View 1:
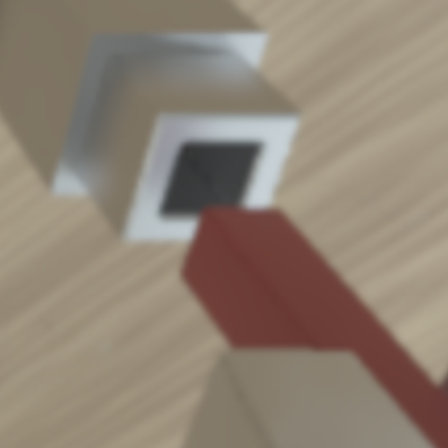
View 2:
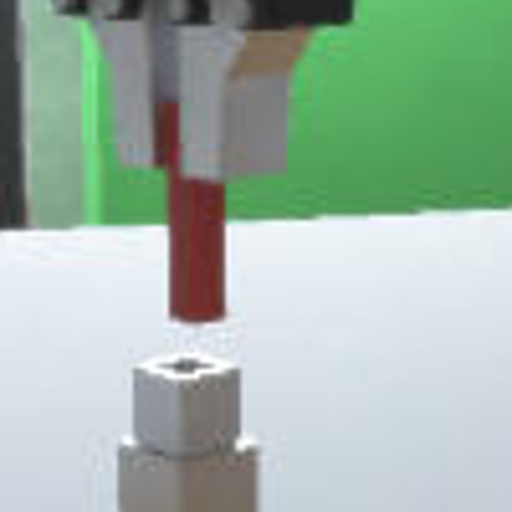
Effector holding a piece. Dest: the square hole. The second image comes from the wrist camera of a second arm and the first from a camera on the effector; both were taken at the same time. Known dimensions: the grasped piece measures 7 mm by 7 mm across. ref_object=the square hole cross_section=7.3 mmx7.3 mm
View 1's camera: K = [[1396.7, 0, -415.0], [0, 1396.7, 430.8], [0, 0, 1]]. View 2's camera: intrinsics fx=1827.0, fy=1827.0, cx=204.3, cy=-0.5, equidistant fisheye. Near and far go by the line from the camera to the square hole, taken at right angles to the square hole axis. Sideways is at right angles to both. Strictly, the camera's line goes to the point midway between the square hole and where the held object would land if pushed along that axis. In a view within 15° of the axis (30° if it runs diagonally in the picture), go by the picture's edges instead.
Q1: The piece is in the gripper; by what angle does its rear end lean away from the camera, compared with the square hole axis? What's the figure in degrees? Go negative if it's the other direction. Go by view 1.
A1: -0.4
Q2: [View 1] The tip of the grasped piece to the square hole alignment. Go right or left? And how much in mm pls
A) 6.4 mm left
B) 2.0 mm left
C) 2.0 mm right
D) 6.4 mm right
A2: C
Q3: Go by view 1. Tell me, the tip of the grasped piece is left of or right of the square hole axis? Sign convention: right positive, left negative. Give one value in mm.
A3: -2.0
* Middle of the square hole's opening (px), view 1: (211, 181)
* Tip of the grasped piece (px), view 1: (230, 243)
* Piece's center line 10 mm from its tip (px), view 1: (281, 308)
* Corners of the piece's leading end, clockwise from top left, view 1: (202, 206), (284, 207), (256, 280), (177, 278)
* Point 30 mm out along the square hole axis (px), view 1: (380, 378)
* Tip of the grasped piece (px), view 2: (197, 318)
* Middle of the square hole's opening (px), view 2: (186, 365)
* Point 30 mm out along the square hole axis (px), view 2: (182, 185)
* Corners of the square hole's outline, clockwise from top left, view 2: (154, 365), (189, 357), (217, 366), (182, 374)
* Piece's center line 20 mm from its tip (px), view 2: (196, 197)
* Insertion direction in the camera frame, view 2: [0.02, 1.00, 0.07]
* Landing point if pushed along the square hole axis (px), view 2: (198, 365)
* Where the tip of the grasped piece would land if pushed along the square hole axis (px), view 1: (193, 199)
